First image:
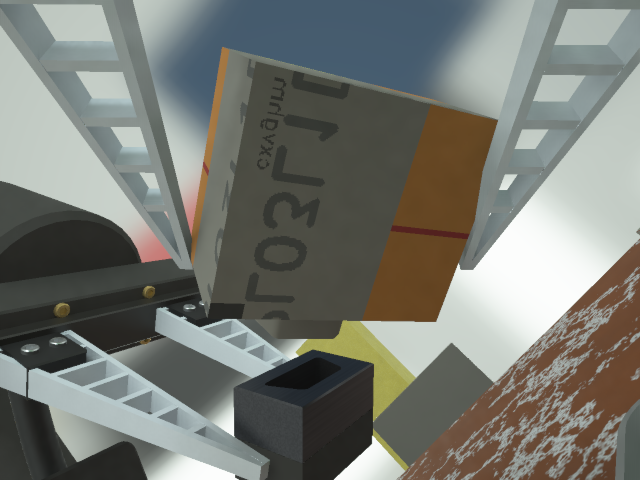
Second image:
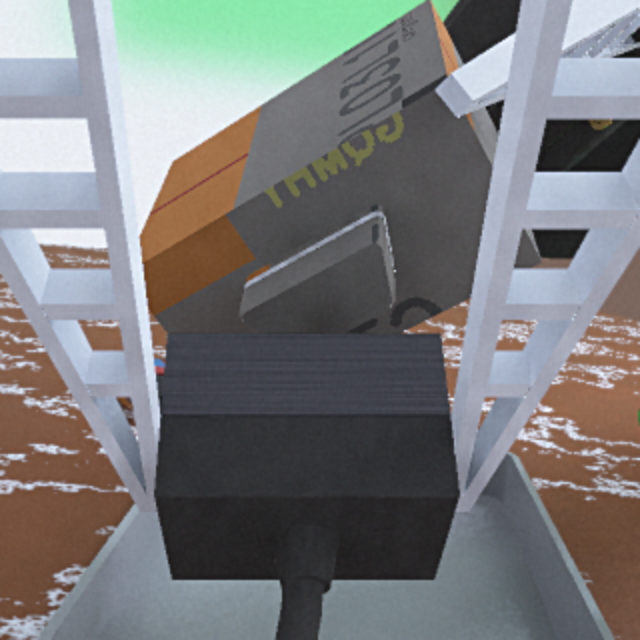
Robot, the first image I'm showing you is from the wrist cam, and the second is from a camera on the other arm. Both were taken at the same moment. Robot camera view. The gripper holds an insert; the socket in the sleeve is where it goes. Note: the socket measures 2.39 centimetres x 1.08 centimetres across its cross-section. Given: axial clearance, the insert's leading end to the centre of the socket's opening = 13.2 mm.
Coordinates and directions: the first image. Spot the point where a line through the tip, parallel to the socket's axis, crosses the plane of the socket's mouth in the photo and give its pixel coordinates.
(300, 377)

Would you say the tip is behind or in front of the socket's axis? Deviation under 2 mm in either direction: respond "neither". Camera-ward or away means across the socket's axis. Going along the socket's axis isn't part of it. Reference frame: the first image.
in front

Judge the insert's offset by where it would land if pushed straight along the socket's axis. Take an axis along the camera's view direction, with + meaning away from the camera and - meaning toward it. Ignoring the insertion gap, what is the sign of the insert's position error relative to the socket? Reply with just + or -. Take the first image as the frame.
-

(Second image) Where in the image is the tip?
(324, 307)

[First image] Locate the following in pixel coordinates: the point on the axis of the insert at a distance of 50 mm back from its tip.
(351, 133)

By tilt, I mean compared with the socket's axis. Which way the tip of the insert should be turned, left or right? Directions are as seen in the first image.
It should be turned to the right.

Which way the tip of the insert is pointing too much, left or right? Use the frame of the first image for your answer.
It points too much to the left.

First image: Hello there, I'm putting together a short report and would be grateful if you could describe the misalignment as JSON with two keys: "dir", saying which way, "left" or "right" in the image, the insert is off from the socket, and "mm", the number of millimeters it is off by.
{"dir": "left", "mm": 2.1}

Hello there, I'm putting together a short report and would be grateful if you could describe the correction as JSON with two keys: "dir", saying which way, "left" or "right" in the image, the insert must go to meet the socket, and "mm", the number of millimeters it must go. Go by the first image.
{"dir": "right", "mm": 2.1}

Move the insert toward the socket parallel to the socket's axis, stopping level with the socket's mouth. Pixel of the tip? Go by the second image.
(327, 381)

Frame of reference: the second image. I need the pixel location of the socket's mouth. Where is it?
(302, 382)

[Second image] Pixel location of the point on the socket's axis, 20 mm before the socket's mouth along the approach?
(300, 273)

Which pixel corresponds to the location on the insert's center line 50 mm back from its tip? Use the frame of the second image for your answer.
(334, 174)

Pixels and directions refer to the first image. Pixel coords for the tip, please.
(300, 327)

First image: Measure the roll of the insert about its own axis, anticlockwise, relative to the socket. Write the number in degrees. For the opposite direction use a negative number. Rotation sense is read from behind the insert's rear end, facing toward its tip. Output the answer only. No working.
-33

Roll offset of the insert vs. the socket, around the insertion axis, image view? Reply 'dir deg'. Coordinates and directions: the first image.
cw 33

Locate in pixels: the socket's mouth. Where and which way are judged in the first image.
(308, 373)

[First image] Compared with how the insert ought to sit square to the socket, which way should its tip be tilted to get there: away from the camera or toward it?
Toward it

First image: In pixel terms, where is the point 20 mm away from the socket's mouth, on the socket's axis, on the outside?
(308, 299)

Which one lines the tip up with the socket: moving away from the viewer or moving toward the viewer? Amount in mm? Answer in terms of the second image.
away, 0.1 mm
